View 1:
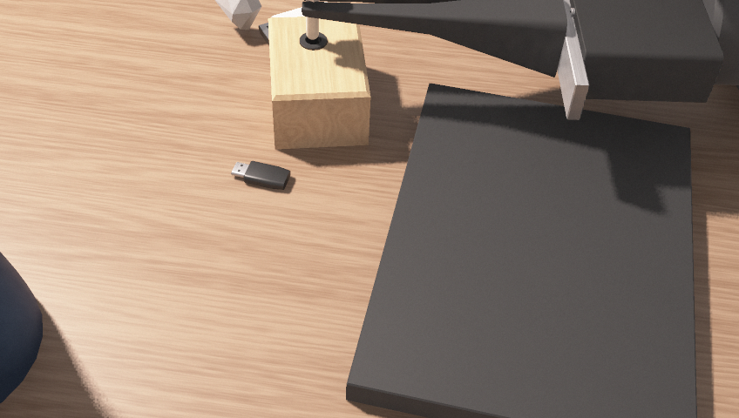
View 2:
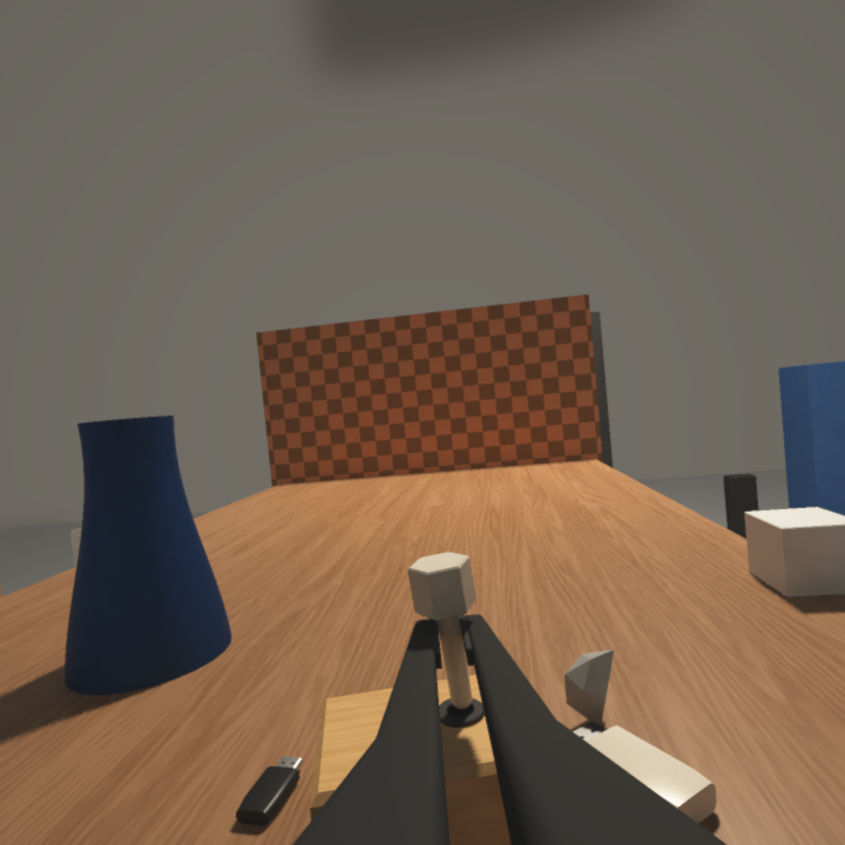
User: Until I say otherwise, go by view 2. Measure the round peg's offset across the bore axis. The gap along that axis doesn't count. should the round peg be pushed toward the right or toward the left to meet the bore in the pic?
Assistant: toward the left
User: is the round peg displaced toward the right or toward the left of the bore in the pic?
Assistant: toward the right
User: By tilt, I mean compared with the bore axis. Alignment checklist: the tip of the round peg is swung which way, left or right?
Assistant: right
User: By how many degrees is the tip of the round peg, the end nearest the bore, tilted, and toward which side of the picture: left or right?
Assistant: 4° to the right
